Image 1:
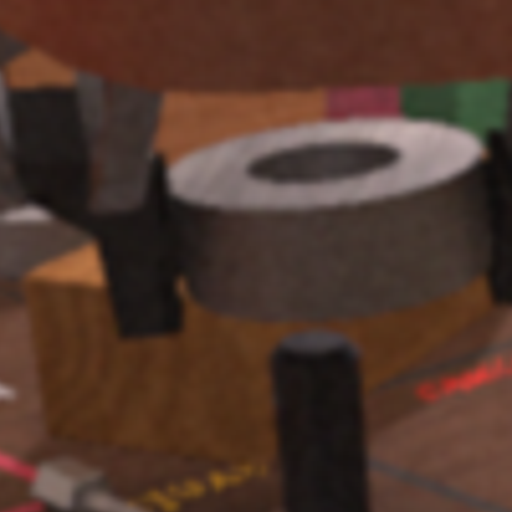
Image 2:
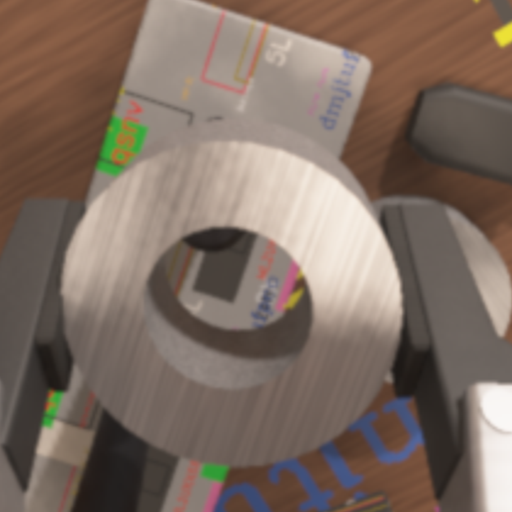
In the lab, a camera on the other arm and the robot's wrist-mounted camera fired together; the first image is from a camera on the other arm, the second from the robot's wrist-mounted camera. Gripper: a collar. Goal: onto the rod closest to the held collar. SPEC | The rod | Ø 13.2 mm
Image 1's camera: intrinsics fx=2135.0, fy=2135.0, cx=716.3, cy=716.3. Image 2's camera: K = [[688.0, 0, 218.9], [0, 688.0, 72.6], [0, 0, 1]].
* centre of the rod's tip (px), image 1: (313, 340)
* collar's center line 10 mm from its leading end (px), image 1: (329, 201)
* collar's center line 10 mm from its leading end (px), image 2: (230, 289)
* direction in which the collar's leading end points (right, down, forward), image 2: [0.09, -0.12, 0.99]
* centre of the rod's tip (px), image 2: (210, 218)
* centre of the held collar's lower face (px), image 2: (236, 260)
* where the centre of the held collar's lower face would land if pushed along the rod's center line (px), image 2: (235, 235)
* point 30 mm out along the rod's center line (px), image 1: (295, 130)
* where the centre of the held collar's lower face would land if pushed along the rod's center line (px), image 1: (345, 344)
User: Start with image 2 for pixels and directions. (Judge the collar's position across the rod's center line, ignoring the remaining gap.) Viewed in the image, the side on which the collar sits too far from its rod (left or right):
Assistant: Right
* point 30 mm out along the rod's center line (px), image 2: (201, 299)
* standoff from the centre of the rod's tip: 10.7 mm
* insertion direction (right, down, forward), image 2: [0.02, -0.12, 0.99]
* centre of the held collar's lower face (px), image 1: (340, 271)
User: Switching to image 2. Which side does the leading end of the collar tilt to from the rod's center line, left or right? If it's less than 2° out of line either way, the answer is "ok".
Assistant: right
